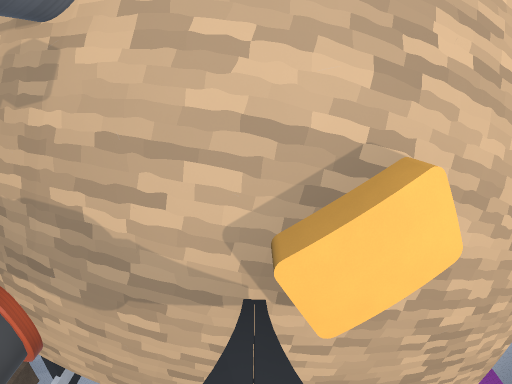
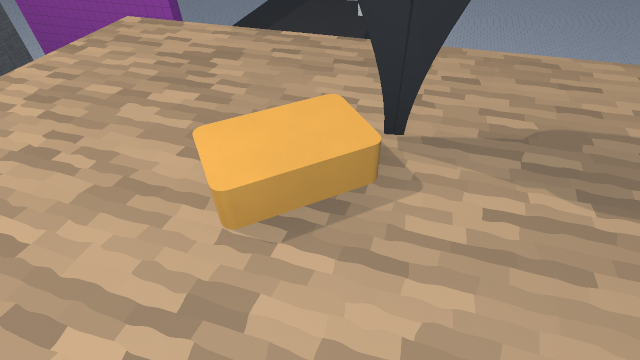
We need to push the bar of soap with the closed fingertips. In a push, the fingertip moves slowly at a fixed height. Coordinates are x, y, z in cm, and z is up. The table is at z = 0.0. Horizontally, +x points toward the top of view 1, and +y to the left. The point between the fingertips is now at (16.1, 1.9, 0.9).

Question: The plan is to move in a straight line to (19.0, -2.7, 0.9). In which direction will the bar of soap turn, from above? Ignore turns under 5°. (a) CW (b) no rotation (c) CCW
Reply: b
